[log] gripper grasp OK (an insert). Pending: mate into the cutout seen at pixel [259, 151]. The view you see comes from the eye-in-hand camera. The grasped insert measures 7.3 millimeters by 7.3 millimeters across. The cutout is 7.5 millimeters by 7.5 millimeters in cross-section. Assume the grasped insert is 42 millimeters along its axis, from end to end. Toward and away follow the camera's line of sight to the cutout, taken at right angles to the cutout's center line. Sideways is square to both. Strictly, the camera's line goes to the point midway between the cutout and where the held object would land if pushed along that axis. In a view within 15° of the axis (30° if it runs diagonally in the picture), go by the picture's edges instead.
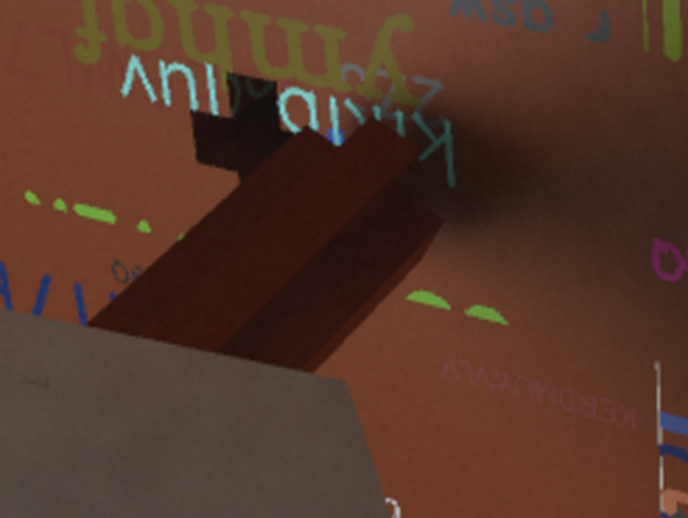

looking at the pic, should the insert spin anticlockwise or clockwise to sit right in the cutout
anticlockwise
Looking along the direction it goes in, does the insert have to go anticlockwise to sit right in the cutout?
Yes
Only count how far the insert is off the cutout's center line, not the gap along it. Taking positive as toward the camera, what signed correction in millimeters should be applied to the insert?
-5.8 mm
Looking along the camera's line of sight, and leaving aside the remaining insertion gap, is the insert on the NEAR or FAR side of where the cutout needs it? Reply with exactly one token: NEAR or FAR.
NEAR
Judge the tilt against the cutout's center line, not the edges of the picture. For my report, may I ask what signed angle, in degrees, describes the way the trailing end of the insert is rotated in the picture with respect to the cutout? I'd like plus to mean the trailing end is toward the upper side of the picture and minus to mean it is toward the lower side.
-4°
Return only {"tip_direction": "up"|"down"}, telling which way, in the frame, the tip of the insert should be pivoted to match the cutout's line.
{"tip_direction": "down"}
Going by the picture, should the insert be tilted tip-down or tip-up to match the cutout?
tip-down
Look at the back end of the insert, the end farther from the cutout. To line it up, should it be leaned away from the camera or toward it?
Away
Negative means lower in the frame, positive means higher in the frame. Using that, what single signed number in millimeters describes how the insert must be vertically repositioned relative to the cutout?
+4.2 mm
